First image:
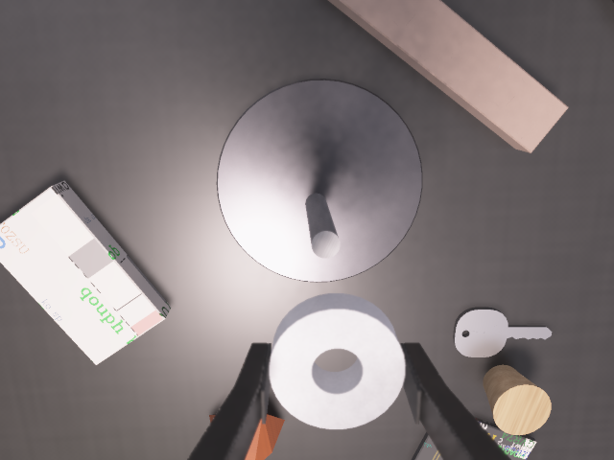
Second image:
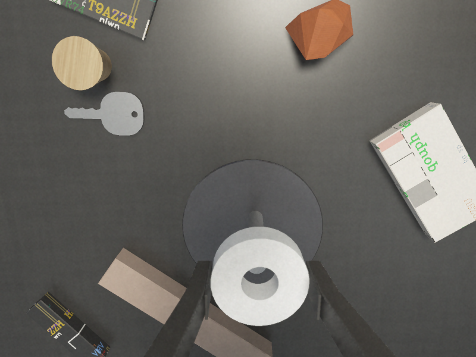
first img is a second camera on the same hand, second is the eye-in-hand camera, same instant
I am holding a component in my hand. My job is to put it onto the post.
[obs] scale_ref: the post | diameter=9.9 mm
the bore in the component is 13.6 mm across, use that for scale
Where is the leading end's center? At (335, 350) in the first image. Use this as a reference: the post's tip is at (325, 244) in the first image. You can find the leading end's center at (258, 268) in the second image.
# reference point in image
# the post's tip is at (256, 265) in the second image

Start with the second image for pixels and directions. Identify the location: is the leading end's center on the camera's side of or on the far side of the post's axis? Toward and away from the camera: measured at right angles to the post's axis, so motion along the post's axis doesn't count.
Camera's side

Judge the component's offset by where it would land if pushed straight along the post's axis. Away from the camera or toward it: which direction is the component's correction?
Away from the camera.

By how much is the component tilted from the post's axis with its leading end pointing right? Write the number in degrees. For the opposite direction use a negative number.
-2
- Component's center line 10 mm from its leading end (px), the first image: (337, 369)
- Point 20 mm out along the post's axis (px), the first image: (330, 264)
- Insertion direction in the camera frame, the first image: [-0.04, -0.27, 0.96]
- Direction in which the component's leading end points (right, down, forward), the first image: [0.00, -0.27, 0.96]
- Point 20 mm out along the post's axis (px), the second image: (257, 287)
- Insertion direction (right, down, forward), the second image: [0.04, -0.27, 0.96]
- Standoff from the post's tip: 37.7 mm
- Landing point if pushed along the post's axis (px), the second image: (256, 229)
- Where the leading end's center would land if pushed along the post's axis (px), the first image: (325, 297)
